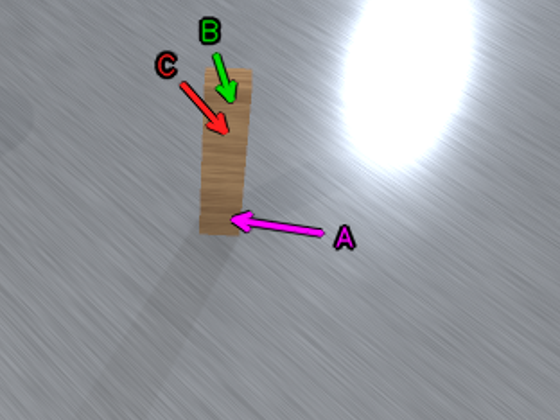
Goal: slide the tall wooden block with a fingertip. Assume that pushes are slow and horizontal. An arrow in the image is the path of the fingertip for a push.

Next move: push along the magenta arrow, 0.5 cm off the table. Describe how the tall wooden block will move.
It slides along with almost no turn.
